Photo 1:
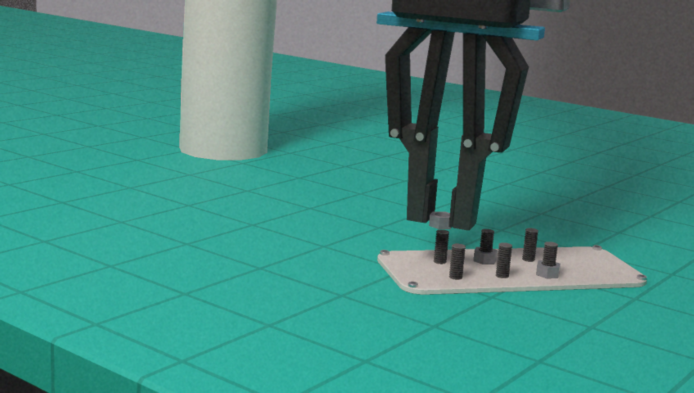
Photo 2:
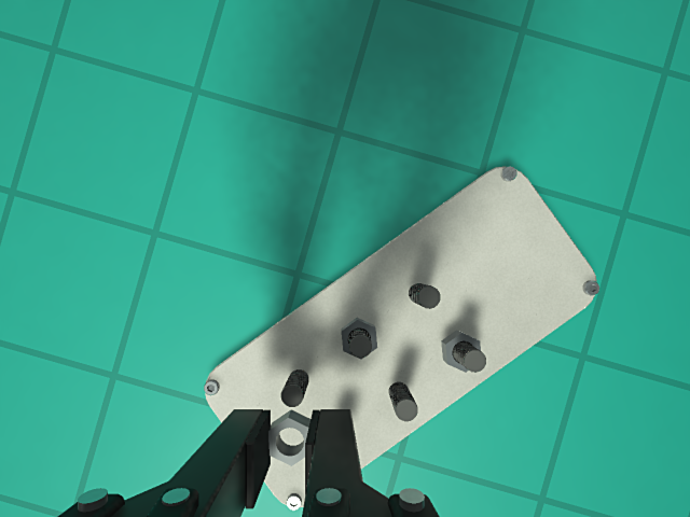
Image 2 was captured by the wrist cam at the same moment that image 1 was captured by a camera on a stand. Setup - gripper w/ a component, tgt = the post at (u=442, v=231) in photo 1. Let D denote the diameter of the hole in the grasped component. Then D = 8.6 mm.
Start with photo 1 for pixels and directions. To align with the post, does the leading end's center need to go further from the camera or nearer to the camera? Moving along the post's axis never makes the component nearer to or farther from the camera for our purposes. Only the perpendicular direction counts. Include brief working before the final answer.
Photo 1: leading end at [441, 225], post at [442, 231]
Photo 2: leading end at [293, 432], post at [292, 396]
Let g be the gap along the axis, d the offset away from photo 1's camera, and s the offset to the right in photo 1
s ≈ -1.3 mm
In photo 1 it looks 3.0 mm out along the axis: 0.96 g + 0.29 d = 3.0
In photo 2 it looks 9.9 mm out along the axis: 0.35 g - 0.75 d - 0.56 s = 9.9
Solving: g = 6.0 mm, d = -9.4 mm
Answer: further
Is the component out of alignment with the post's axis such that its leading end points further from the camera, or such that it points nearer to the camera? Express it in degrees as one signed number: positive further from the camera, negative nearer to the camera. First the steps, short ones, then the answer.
Leading end at [441, 225]
10 mm back along its center line: [442, 209]
If it were straight, that would be at [442, 209]
The difference has a component of 0.0 px nearer to the camera
At about 0.47 px/mm, that's 0.0 / 0.47 = 0.0 mm
Its back end leans asin(0.0 / 10) = 0° that way
Answer: 0
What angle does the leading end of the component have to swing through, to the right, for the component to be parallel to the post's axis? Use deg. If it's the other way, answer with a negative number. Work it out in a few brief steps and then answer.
Leading end at [441, 225]
10 mm back along its center line: [442, 209]
If it were straight, that would be at [442, 209]
The difference has a component of 0.0 px to the left
At about 1.75 px/mm, that's 0.0 / 1.75 = 0.0 mm
Its back end leans asin(0.0 / 10) = 0° that way
Answer: 0
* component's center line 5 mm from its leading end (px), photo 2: [290, 439]
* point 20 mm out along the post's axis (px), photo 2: [282, 420]
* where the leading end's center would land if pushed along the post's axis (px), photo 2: [295, 424]
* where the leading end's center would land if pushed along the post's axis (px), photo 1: [440, 235]
